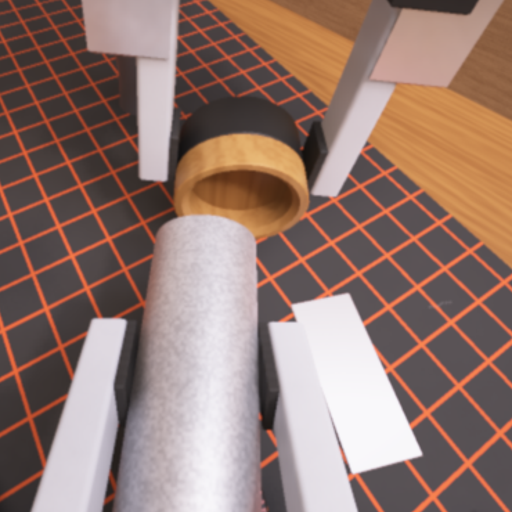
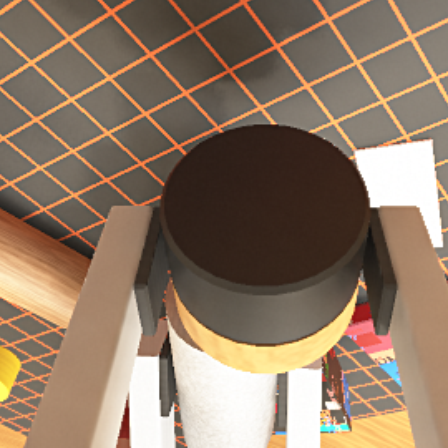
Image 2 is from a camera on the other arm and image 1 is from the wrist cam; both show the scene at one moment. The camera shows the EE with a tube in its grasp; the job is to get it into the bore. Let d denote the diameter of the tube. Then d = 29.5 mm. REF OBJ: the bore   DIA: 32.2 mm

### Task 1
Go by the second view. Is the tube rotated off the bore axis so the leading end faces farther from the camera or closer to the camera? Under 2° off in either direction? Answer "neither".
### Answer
neither

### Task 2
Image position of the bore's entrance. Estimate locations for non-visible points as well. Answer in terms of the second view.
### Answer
[265, 275]

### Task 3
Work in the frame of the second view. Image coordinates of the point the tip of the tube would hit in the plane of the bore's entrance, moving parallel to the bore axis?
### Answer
[222, 263]

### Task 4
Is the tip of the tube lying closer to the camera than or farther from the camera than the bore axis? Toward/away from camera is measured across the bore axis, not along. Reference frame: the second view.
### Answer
Farther

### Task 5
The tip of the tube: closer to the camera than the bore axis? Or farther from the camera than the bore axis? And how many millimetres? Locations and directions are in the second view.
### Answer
Farther, 3.9 mm

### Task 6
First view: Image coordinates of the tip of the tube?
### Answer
[205, 243]

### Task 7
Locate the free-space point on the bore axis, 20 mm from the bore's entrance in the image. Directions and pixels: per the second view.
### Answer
[266, 321]

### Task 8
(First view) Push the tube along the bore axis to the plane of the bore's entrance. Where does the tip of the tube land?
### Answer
[206, 210]

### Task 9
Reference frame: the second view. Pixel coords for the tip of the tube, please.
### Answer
[225, 292]

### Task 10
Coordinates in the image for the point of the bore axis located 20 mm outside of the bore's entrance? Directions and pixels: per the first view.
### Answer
[241, 266]

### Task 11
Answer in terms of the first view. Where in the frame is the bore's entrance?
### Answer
[240, 207]

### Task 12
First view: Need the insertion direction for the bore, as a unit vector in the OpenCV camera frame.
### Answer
[0.04, -0.80, 0.60]

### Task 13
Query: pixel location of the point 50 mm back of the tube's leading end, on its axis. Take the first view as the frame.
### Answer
[192, 439]

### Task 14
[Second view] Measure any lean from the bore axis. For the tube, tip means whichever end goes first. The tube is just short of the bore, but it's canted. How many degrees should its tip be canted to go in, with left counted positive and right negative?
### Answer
+2.1°

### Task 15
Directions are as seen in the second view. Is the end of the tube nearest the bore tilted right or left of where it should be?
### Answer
right

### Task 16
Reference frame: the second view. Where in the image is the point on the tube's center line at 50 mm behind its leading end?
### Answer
[228, 389]
